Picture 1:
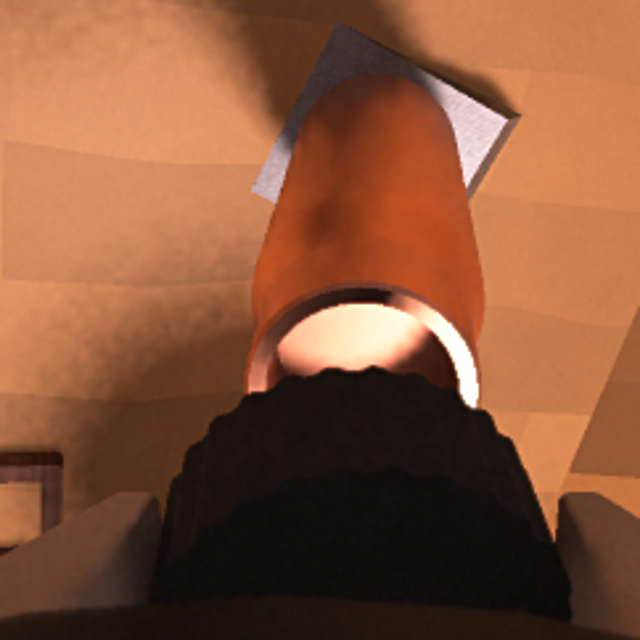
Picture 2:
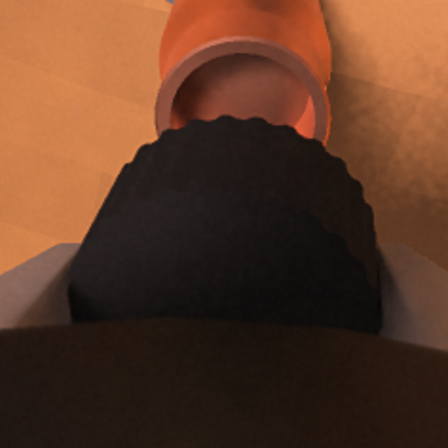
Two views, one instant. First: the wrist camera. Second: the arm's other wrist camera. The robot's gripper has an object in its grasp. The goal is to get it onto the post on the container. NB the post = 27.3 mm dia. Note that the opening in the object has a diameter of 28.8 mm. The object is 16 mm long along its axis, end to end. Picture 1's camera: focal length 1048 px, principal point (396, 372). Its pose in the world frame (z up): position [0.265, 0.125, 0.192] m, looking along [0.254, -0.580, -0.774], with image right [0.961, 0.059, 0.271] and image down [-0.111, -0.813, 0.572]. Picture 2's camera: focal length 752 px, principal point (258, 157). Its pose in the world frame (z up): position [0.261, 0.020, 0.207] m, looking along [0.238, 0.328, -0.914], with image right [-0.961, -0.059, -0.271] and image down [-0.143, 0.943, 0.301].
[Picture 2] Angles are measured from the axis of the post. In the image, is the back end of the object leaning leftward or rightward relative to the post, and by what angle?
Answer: Leftward, 6°

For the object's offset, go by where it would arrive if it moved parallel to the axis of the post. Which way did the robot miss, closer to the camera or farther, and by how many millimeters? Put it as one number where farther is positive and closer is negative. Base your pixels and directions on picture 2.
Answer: +2 mm

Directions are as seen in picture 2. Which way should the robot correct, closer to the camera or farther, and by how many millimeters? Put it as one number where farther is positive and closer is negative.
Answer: -2 mm

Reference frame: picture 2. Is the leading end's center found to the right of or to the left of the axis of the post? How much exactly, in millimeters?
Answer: 0 mm

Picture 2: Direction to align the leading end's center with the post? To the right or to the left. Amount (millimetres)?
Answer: 0 mm
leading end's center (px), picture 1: (351, 530)
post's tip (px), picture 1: (362, 393)
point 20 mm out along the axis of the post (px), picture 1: (356, 491)
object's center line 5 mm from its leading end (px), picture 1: (355, 564)
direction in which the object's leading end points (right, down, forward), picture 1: [-0.10, -0.45, 0.89]
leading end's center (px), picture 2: (239, 238)
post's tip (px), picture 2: (242, 122)
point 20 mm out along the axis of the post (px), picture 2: (239, 186)
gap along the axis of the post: 29 mm
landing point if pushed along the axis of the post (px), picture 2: (243, 134)
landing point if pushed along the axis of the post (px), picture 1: (361, 377)

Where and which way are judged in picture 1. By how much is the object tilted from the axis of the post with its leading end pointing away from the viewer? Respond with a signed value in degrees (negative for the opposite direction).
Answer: +1
